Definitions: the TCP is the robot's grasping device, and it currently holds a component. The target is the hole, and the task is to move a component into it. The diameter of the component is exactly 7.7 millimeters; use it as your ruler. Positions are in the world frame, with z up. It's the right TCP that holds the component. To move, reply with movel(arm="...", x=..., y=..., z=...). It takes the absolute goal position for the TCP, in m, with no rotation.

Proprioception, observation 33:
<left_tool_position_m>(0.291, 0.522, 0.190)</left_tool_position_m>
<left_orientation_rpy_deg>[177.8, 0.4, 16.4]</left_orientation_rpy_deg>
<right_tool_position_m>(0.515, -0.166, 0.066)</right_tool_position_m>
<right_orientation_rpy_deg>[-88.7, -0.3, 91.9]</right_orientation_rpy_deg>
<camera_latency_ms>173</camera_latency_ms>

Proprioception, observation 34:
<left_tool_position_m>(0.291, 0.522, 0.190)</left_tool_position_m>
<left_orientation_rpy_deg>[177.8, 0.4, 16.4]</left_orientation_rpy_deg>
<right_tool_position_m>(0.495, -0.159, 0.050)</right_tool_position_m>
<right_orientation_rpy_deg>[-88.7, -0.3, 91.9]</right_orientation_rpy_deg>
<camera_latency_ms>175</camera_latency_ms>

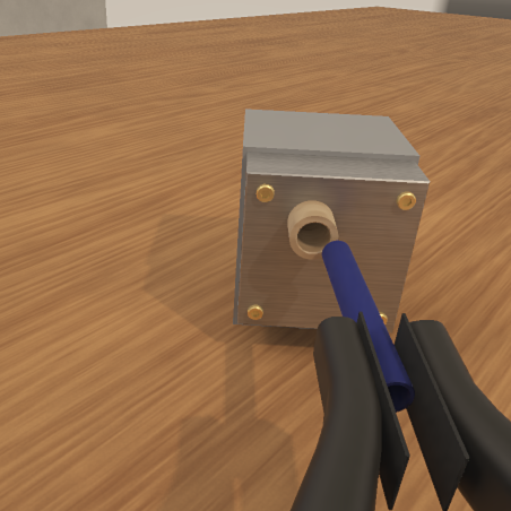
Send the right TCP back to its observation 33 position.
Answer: movel(arm="right", x=0.515, y=-0.166, z=0.066)
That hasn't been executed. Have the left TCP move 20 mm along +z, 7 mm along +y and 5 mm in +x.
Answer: movel(arm="left", x=0.296, y=0.529, z=0.210)
